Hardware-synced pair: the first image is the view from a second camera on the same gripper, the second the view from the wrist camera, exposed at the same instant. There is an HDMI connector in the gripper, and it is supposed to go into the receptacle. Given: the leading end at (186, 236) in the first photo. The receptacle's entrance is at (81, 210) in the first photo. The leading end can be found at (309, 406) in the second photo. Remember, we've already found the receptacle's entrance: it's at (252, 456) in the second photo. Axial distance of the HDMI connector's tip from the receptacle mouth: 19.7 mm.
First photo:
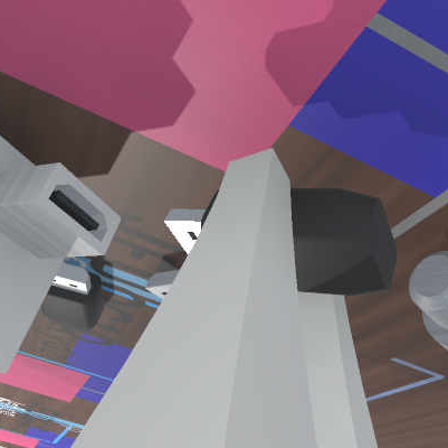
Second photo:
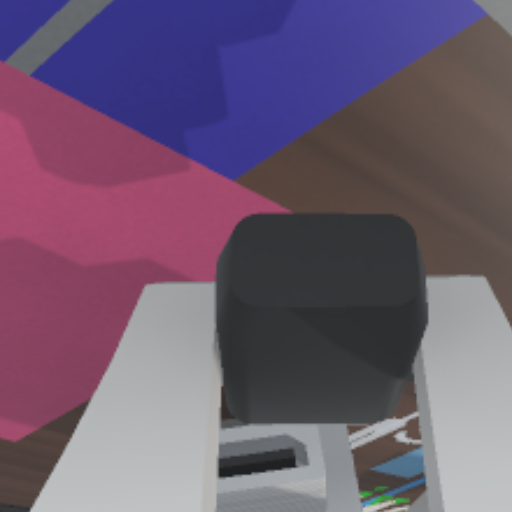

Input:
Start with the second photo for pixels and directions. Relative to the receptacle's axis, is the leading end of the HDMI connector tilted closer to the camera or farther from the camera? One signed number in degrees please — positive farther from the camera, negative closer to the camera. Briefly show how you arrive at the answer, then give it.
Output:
If it were straight, the HDMI connector would be seen about 22° from end-on
It's seen about 19° from end-on
Its tail end leans 22 - 19 = 3° closer to the camera, so its leading end points farther from the camera
=> 3
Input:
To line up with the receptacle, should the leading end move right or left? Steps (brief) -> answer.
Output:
Leading end at (309, 406), receptacle at (252, 456)
Gap along the axis ≈ 19.7 mm
Pushed straight in, it lands at (312, 462)
Its miss has a component of 57.9 px right
Scale that way ≈ 7.5 px/mm
Offset = 57.9 / 7.5 = 7.7 mm
=> left
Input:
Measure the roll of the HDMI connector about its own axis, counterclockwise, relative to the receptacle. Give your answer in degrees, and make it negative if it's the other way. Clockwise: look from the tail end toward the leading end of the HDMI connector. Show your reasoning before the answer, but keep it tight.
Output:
Across its leading end, its midline runs from (248, 407) to (369, 406)
Matched to the receptacle, that would run from (248, 414) to (369, 398)
So it's rolled about 8° clockwise
=> -8
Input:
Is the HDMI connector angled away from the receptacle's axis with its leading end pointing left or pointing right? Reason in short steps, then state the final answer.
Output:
Leading end at (309, 406)
30 mm back along its center line: (320, 296)
If it were straight, that would be at (302, 276)
The difference has a component of 15.1 px right
At about 11.44 px/mm, that's 15.1 / 11.44 = 1.3 mm
Its tail end leans asin(1.3 / 30) = 2° that way, so its leading end points left
=> left
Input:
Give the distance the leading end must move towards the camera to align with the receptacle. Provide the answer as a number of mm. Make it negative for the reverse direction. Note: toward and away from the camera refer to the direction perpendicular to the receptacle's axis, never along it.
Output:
-2.0
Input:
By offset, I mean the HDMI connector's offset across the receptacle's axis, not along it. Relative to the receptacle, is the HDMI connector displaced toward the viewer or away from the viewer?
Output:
Toward the viewer
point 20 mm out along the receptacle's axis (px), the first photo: (168, 202)
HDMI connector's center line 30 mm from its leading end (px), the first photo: (340, 243)
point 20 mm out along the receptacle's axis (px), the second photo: (240, 398)
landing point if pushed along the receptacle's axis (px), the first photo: (103, 242)
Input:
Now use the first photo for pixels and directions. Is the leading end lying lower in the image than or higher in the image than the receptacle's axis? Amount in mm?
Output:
lower, 6.3 mm
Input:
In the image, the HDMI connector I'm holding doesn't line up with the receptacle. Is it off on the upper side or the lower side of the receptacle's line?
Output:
lower
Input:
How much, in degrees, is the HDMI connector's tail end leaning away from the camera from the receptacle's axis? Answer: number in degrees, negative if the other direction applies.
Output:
-1
